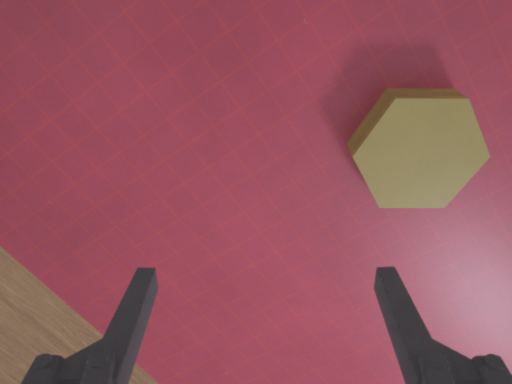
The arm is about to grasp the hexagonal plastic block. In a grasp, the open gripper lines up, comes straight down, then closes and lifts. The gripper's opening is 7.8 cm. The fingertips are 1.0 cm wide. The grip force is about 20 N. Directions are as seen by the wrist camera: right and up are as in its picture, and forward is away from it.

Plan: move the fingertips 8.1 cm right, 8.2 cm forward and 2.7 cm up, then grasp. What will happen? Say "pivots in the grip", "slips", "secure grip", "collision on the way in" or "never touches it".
never touches it

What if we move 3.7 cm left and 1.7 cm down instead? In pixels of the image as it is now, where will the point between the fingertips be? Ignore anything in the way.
(162, 326)

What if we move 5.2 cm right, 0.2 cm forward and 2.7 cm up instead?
(408, 201)
